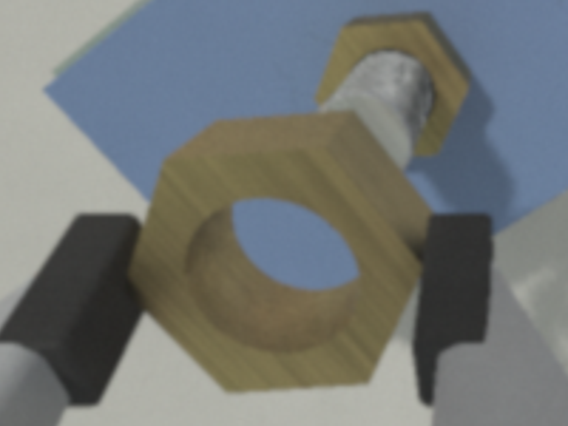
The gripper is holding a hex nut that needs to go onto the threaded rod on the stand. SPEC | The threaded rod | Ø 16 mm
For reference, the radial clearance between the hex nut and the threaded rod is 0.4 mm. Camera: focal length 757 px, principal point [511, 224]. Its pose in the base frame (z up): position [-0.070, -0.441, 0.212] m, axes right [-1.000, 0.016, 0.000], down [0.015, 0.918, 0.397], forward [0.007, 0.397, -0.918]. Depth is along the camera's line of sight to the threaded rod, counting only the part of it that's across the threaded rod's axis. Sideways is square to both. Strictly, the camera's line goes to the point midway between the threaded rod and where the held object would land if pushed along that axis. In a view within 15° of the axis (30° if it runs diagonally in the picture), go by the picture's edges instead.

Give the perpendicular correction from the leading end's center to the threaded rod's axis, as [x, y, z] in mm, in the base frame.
[-0.4, 0.0, 0.0]
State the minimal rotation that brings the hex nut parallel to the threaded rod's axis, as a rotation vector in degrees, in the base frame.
[0, 0, 0]
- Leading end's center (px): [307, 224]
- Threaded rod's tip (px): [360, 142]
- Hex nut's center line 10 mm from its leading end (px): [282, 263]
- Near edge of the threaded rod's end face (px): [384, 103]
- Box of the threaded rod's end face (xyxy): [312, 95, 408, 187]
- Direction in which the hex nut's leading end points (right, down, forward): [0.00, -0.40, 0.92]
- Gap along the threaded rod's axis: 31 mm
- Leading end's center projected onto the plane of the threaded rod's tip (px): [358, 142]
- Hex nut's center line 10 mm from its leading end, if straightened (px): [283, 263]
